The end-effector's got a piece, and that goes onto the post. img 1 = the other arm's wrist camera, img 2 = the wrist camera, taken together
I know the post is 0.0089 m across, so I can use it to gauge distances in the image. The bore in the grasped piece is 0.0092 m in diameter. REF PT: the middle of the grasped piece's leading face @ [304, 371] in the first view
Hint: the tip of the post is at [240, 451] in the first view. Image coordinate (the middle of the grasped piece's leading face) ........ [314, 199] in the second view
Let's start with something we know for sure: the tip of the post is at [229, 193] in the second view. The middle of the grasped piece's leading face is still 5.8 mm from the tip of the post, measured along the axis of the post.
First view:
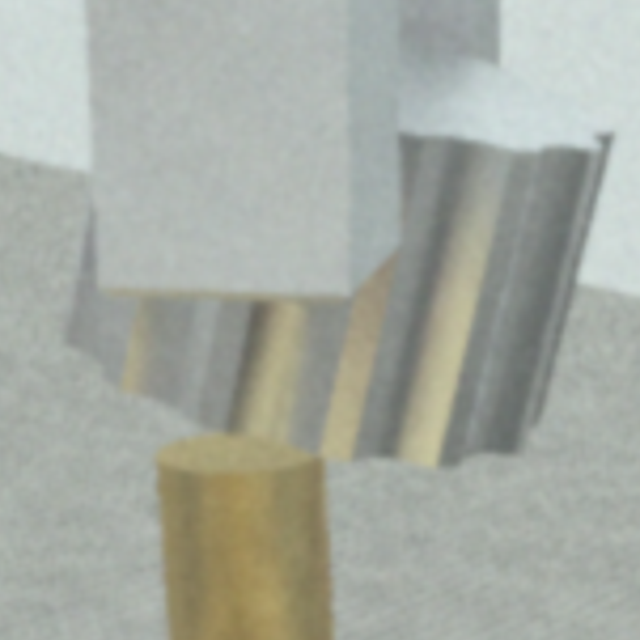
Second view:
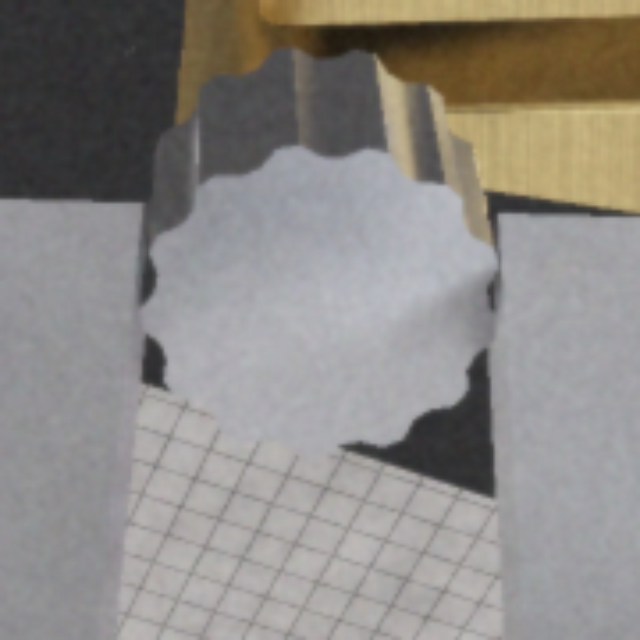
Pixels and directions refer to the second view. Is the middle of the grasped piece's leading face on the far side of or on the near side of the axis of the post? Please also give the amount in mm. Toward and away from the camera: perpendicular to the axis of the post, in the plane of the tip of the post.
5.2 mm to the near side
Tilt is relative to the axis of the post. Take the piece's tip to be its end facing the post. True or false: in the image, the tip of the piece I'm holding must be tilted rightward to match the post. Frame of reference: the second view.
True
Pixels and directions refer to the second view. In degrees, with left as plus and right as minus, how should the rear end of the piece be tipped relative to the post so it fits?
+2°
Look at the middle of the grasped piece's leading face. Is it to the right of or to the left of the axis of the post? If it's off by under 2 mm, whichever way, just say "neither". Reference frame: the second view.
right
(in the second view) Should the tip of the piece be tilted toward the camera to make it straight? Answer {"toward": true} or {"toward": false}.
{"toward": true}
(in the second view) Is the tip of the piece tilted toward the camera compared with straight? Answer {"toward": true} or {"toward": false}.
{"toward": false}
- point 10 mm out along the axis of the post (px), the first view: [229, 263]
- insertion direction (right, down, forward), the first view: [0.01, 0.96, 0.30]
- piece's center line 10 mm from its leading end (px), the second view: [319, 267]
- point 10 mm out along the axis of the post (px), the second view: [223, 288]
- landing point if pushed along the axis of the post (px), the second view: [315, 145]
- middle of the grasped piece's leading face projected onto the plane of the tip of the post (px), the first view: [310, 484]
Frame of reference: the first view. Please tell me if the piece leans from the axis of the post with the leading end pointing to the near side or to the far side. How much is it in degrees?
6 deg to the far side
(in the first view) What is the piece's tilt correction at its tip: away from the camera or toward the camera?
The tip needs 6° toward the camera.
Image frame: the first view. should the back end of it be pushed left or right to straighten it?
left
